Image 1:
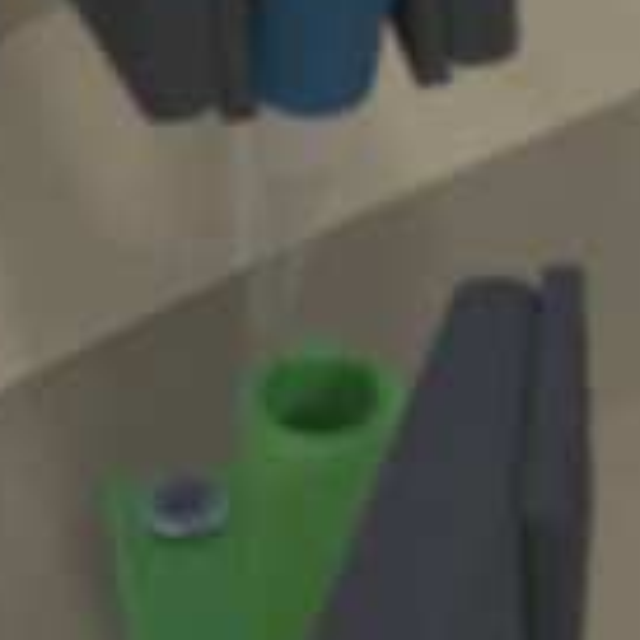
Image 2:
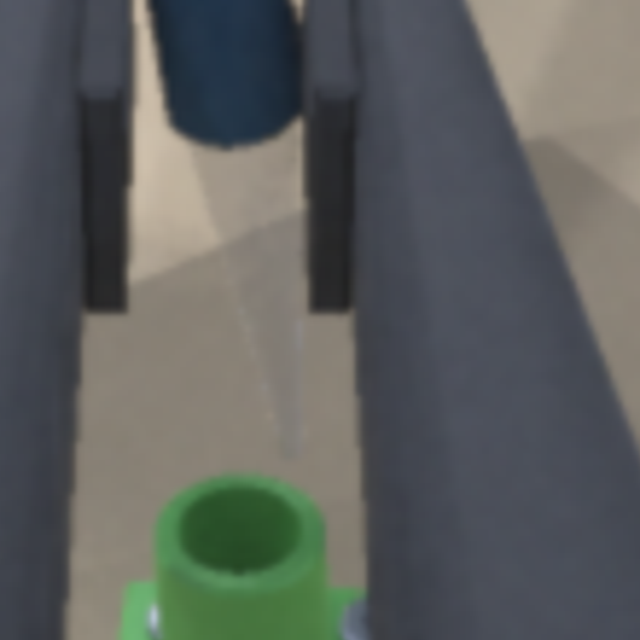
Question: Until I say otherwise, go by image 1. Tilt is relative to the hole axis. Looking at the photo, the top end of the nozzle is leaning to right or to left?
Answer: right

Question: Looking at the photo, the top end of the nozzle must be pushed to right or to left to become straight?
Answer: left

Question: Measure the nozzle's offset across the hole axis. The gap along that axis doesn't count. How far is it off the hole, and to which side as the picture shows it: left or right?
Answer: 3.5 mm to the left

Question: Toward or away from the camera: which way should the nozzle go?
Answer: Away from the camera

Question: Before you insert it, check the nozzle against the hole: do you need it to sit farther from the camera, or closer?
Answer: Farther

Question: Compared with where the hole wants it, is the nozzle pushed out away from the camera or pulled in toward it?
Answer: Pulled in

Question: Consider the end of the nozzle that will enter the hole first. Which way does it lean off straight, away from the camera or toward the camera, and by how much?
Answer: Away from the camera, 6.9°

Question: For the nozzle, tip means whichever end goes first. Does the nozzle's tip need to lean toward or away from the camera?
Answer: It needs to lean toward the camera.
